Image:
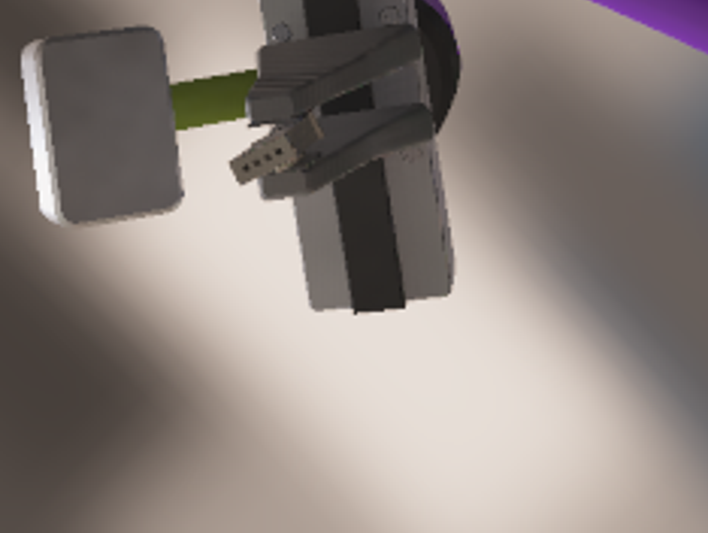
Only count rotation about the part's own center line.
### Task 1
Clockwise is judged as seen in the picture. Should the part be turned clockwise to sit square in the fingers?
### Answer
yes
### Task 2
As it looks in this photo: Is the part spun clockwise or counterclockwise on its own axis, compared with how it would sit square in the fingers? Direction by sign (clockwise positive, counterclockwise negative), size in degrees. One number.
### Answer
-19
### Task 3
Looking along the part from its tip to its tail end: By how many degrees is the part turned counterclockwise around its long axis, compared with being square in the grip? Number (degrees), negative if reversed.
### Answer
+19
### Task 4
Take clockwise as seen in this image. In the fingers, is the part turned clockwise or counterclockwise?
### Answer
counterclockwise
